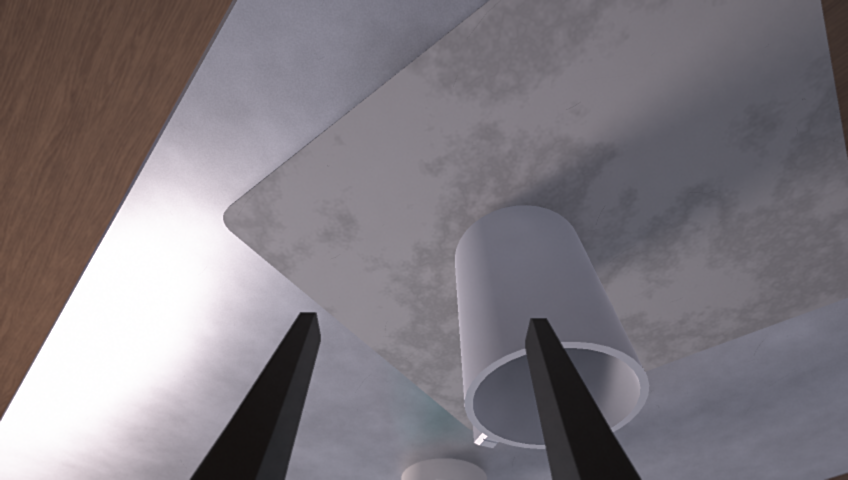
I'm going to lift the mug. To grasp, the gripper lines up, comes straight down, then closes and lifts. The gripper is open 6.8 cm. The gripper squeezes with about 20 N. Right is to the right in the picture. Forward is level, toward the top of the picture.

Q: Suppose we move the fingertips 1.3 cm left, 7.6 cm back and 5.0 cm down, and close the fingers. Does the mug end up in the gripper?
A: No
